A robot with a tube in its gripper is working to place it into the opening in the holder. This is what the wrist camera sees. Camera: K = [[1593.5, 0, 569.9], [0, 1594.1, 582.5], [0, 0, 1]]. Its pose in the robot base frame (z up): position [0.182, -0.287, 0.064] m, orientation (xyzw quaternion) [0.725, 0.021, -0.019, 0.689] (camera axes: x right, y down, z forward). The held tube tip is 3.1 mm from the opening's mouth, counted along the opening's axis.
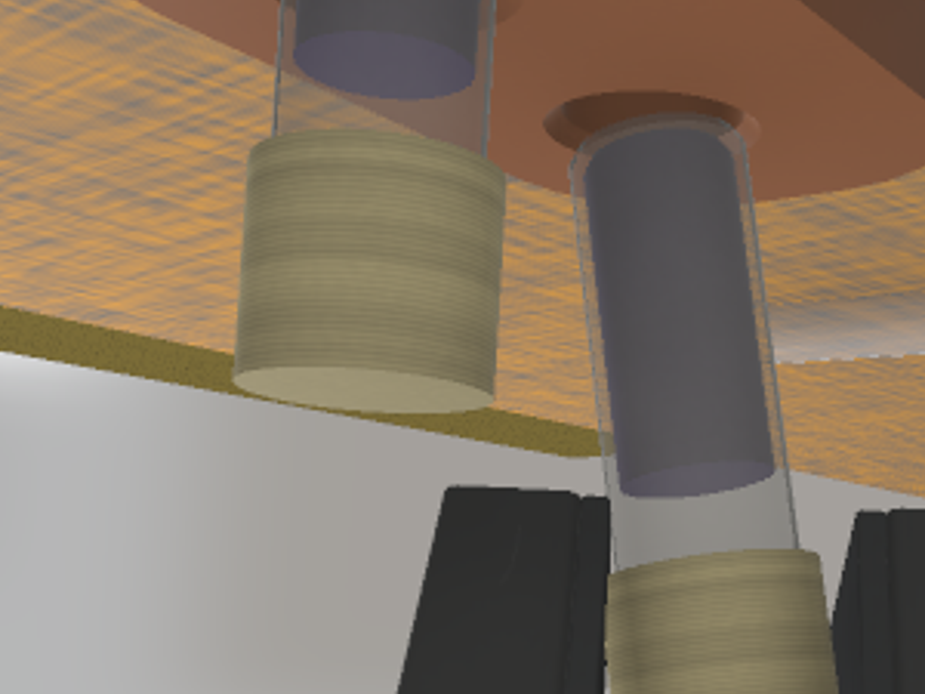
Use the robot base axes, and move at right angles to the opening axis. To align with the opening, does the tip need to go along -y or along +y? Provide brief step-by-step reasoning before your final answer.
Move right ≈ -0.4 mm, along [1.00, 0.04, 0.00]
Move to the far side ≈ 4.9 mm, along [0.04, -1.00, 0.00]
y: -0.4 × 0.04 + 4.9 × -1.0 = -4.9 mm
Final answer: -y
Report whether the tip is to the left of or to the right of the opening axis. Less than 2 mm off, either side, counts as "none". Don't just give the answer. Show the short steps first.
Tip at [655, 148], opening at [651, 130]
Gap along the axis ≈ 3.1 mm
Pushed straight in, it lands at [657, 108]
Its miss has a component of 5.0 px right
Scale that way ≈ 12.72 px/mm
Offset = 5.0 / 12.72 = 0.4 mm
Final answer: none
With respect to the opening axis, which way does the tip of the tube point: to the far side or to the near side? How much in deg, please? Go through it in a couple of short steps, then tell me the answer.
If it were straight, the tube would be seen about 72° from end-on
It's seen about 67° from end-on
Its rear end leans 72 - 67 = 5° to the near side, so its tip points to the far side
Final answer: 5° to the far side
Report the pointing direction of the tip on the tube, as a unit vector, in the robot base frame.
[-0.16, -0.10, -0.98]
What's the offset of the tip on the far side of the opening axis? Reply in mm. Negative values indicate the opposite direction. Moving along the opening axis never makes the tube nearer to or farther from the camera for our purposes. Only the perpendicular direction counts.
-4.9
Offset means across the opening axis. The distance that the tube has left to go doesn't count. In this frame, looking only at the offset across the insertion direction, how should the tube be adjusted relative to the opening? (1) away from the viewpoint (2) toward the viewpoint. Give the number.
1
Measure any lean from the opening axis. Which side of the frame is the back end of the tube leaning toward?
Right
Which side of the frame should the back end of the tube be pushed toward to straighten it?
Left
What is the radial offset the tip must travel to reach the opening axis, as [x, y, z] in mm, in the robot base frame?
[-0.2, -5.0, 0.0]
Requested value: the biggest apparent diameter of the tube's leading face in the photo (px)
160
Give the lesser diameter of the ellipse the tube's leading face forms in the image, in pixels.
65
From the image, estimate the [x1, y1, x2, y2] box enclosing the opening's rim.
[560, 97, 742, 159]
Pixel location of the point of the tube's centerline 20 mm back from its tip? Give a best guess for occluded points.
[686, 399]
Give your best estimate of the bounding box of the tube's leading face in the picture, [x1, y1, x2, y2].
[576, 112, 735, 181]
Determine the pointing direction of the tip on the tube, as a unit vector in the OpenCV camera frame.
[-0.11, -0.98, 0.15]
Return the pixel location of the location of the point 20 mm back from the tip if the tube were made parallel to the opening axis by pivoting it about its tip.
[641, 405]
